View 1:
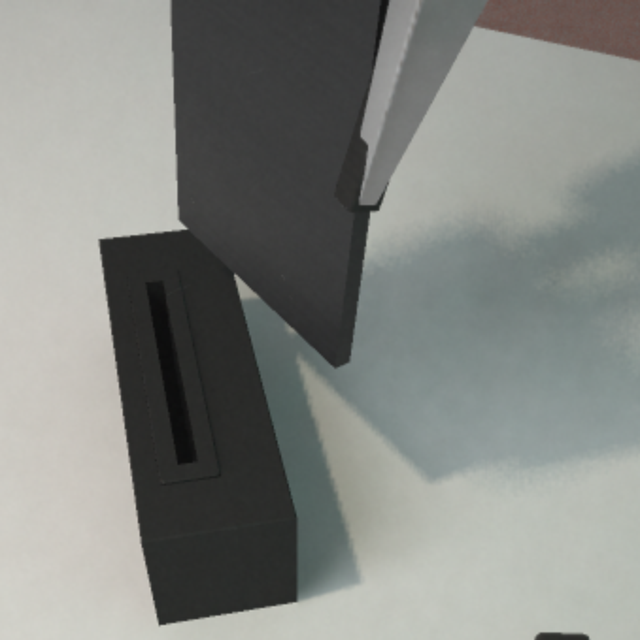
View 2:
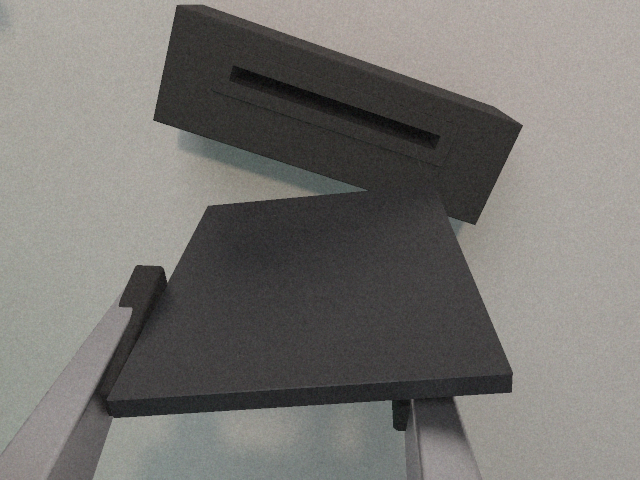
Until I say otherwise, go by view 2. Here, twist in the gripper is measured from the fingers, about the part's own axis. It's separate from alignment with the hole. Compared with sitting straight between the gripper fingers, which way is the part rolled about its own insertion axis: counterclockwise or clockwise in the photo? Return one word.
counterclockwise
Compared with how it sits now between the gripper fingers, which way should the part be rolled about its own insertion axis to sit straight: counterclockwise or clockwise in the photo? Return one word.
clockwise
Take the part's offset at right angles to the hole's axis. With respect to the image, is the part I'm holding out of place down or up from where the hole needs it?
down
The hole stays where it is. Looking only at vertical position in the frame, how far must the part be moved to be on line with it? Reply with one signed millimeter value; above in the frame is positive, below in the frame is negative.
+23.9 mm
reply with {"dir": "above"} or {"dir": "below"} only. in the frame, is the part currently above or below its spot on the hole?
{"dir": "below"}
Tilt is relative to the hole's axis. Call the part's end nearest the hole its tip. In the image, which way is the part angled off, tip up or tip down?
Tip up
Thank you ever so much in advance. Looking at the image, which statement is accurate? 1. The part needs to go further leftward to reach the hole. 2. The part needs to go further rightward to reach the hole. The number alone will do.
2
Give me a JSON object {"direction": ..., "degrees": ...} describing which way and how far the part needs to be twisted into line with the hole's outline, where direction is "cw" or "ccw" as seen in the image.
{"direction": "cw", "degrees": 24.6}
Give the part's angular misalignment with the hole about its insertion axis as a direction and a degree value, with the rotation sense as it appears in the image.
anticlockwise 24.6 deg
